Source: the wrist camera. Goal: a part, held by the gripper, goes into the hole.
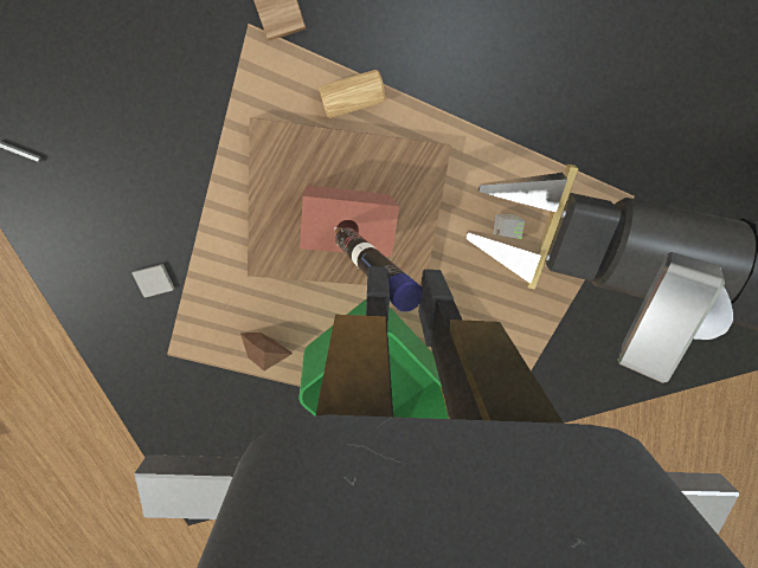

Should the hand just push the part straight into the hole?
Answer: Not yet. Tilt the part's tail end 14.6 deg left and 2.1 deg closer to the camera, pivoting on its leading end. Shift the part 9.2 mm right and 4.5 mm farther from the camera. Then guide it straight in.
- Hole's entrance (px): [347, 231]
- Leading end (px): [335, 227]
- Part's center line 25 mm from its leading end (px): [344, 236]
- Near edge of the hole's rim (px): [346, 220]
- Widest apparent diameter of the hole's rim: 23 px
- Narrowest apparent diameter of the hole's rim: 22 px
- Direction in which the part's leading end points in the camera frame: [-0.36, -0.36, 0.86]
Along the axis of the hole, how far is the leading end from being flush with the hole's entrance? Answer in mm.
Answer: Hard to tell from this far: roughly 0 to 7 mm. A closer look would settle it.
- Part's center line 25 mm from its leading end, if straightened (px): [336, 237]
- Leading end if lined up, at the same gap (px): [347, 232]
